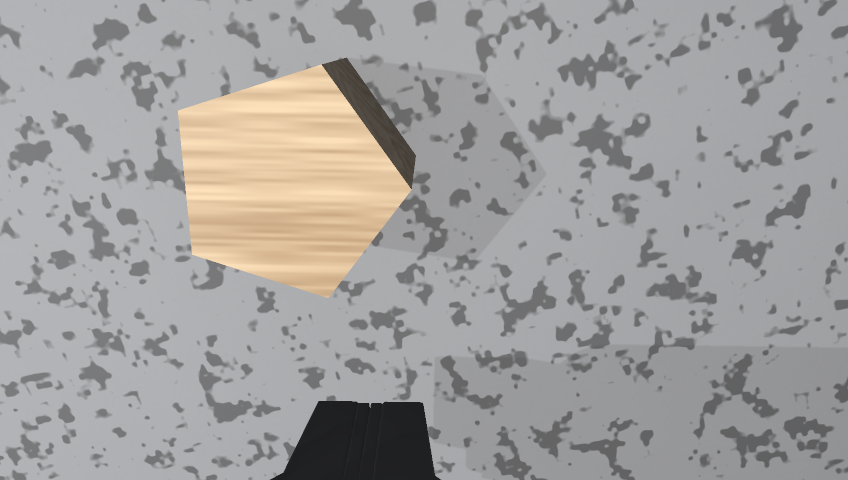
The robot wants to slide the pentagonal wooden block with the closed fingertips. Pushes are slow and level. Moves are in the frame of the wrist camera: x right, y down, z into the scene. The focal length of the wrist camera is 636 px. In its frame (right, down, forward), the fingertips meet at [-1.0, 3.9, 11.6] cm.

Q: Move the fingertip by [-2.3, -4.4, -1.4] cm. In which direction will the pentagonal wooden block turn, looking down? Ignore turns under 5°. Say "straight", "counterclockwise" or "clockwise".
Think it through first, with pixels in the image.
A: The push goes from [371, 452] to [219, 206].
In the image, it goes mostly up.
The center of mass is at [304, 168]. Projected to the push's height, it's at [292, 180].
The push's line passes left of the center of mass.
Pushing up, left of the center of mass, turns it clockwise.
Answer: clockwise
